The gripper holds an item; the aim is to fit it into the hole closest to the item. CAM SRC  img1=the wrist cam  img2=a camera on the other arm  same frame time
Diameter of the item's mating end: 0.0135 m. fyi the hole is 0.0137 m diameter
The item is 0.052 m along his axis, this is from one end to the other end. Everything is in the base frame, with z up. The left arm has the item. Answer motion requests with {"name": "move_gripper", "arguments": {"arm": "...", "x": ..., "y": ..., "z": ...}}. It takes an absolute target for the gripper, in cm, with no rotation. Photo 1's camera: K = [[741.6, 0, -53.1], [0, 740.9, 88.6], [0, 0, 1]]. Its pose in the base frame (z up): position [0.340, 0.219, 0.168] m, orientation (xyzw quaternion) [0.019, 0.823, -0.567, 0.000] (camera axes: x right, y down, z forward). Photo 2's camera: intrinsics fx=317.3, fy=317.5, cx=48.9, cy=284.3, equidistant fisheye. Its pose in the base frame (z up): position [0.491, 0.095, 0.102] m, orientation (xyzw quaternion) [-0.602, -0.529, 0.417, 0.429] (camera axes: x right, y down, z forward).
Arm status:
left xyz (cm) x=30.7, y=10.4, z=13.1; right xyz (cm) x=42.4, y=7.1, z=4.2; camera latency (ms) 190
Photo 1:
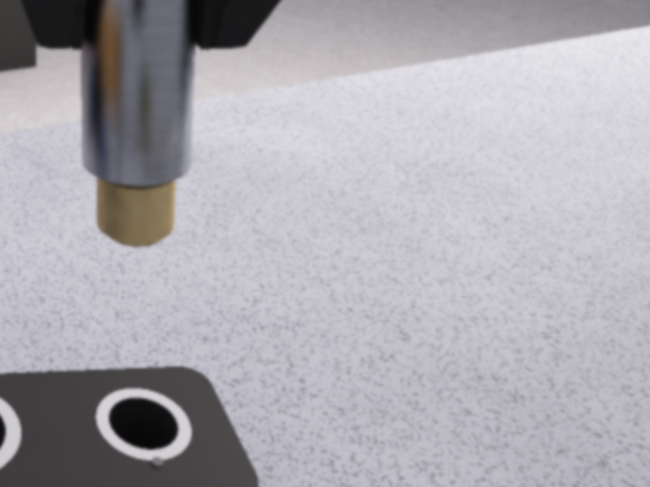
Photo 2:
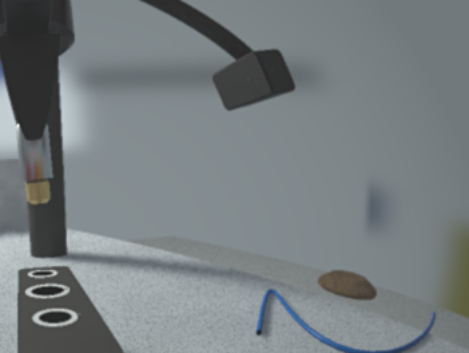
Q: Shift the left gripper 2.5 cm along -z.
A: {"name": "move_gripper", "arguments": {"arm": "left", "x": 30.7, "y": 10.4, "z": 10.6}}
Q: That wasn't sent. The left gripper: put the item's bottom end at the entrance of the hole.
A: {"name": "move_gripper", "arguments": {"arm": "left", "x": 30.2, "y": 10.4, "z": 8.7}}
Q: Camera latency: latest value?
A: 190 ms
